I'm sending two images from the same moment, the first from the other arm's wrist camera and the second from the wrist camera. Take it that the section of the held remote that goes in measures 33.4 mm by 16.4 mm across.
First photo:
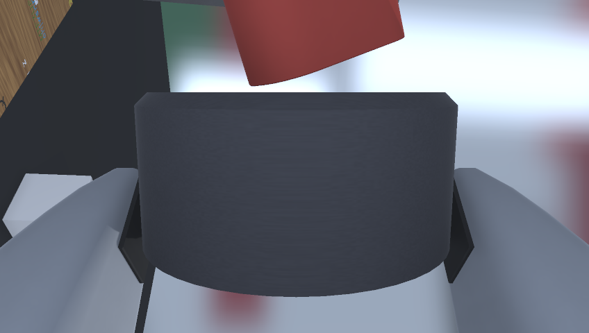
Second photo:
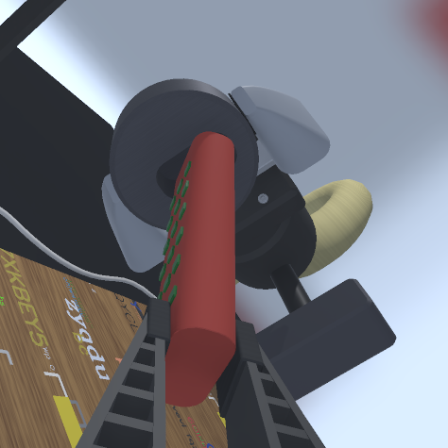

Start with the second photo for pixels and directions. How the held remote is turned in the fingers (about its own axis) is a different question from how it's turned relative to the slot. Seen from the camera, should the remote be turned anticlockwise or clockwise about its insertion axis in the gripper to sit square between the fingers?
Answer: Anticlockwise
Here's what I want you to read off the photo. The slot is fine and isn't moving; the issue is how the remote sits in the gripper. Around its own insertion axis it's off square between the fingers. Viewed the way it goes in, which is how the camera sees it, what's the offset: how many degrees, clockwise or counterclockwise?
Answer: 3 degrees clockwise
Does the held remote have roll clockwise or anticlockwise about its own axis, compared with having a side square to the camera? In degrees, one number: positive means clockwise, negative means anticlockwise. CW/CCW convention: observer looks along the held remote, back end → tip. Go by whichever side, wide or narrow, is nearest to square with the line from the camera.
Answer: +17
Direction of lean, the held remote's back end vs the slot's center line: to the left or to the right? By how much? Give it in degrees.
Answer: 13° left
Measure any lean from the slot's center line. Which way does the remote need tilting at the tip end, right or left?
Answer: Left
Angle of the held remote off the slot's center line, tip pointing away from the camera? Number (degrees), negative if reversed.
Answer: -12
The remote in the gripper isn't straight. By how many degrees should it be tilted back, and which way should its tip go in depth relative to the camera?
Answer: 12°, tip away from the camera
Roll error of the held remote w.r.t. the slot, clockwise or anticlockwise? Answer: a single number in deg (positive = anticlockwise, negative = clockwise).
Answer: +37
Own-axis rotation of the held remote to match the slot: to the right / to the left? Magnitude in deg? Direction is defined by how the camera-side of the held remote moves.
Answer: 37° right
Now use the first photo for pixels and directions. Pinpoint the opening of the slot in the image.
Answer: [315, 92]
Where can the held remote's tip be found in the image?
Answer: [330, 60]
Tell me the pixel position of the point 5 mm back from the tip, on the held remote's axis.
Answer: [323, 33]
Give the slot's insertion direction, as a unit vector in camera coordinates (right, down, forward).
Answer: [0.00, 0.99, 0.17]
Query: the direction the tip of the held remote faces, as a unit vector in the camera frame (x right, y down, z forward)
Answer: [0.27, 0.92, 0.30]
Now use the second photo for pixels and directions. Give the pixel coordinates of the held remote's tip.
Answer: [203, 167]
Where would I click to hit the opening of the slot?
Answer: [196, 166]
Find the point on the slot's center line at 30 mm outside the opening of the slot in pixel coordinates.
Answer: [204, 193]
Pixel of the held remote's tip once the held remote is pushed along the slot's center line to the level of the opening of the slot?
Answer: [202, 162]
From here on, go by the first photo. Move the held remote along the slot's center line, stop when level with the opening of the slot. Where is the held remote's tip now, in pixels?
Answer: [329, 92]
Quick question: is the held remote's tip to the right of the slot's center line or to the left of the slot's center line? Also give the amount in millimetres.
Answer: 2.8 mm right
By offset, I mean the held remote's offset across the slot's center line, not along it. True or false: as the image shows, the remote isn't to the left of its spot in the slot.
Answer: True
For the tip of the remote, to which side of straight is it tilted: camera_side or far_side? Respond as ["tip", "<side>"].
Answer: ["tip", "far_side"]
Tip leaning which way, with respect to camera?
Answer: Away from the camera.
